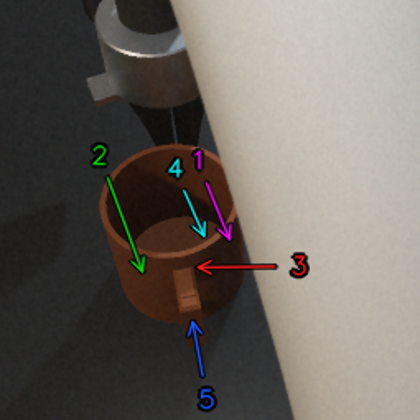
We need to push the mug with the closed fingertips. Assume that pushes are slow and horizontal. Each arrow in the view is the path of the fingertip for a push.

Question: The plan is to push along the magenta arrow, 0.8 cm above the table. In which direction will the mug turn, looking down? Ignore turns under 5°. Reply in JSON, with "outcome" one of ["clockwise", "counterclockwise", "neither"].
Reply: {"outcome": "clockwise"}
